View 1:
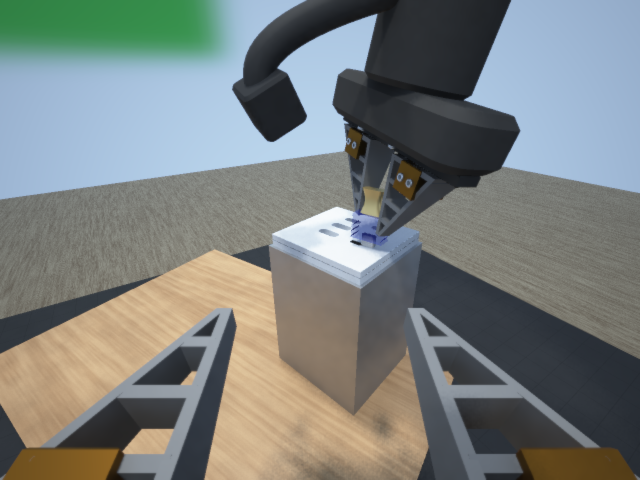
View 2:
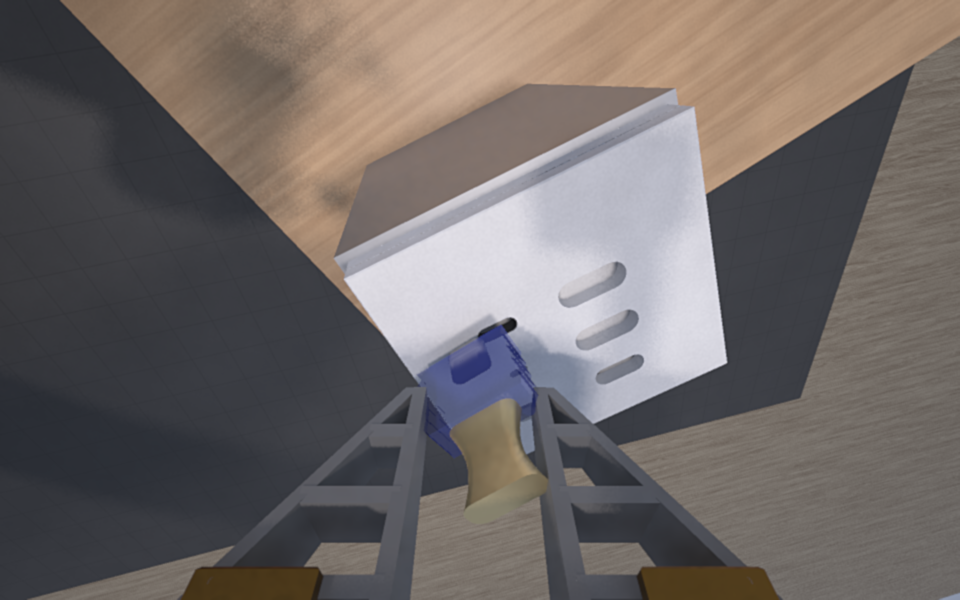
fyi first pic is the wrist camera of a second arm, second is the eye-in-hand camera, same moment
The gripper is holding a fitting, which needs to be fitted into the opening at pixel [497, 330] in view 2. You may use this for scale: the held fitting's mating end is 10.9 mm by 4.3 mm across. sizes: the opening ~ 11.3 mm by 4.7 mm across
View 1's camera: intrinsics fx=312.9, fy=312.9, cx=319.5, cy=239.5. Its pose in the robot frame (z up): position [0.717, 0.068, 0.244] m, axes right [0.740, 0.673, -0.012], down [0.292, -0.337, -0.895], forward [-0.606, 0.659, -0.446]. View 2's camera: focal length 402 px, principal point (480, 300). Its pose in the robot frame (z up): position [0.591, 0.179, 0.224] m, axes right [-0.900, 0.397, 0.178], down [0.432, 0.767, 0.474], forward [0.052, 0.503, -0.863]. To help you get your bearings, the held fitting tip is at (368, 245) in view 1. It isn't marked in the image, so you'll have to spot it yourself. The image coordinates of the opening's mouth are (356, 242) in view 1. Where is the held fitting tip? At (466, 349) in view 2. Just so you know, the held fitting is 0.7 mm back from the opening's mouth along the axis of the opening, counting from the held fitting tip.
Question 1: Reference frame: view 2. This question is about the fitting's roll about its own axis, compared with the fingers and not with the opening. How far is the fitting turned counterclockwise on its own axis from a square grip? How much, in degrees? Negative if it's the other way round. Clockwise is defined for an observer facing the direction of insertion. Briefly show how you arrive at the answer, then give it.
Across its tip, its midline runs from (449, 359) to (482, 340)
Square in the fingers, that would run from (446, 352) to (484, 347)
So it's rolled about 30° counterclockwise
Answer: 30
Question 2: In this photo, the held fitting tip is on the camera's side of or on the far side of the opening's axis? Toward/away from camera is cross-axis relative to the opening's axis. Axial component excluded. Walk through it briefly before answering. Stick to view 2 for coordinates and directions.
View 2: tip at (466, 349), opening at (497, 330)
View 1: tip at (368, 245), opening at (356, 242)
Let g be the gap along the axis, d the offset away from view 2's camera, and s the offset to the right in view 2
s ≈ -9.6 mm
In view 2 it looks 1.8 mm out along the axis: 0.58 g + 0.81 d + 0.06 s = 1.8
In view 1 it looks -1.6 mm out along the axis: 0.89 g + 0.32 d + 0.31 s = -1.6
Solving: g = 0.7 mm, d = 2.5 mm
Answer: far side
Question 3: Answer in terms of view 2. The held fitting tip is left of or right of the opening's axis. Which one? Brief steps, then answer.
Tip at (466, 349), opening at (497, 330)
Gap along the axis ≈ 0.7 mm
Pushed straight in, it lands at (465, 348)
Its miss has a component of 36.1 px left
Scale that way ≈ 3.76 px/mm
Offset = 36.1 / 3.76 = 9.6 mm
Answer: left
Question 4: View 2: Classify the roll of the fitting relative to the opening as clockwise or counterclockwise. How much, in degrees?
counterclockwise, 7°
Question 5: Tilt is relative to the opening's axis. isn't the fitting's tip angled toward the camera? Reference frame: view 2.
yes
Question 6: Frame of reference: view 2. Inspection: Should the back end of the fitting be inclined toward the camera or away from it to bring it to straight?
The back end should be inclined 4° toward the camera.
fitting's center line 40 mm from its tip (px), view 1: (374, 192)
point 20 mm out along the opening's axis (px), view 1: (357, 218)
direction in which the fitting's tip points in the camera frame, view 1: [-0.04, 0.92, 0.40]
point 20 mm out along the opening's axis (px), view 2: (517, 378)
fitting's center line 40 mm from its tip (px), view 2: (503, 487)
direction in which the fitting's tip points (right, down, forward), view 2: [-0.20, -0.53, 0.82]
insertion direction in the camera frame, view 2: [-0.18, -0.47, 0.86]
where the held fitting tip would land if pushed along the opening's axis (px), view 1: (368, 246)
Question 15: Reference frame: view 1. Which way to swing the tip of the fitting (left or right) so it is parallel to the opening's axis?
right
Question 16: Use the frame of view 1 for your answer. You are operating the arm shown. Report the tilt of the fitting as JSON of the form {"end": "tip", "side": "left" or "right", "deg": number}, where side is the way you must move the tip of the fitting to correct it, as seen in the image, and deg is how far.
{"end": "tip", "side": "right", "deg": 3}
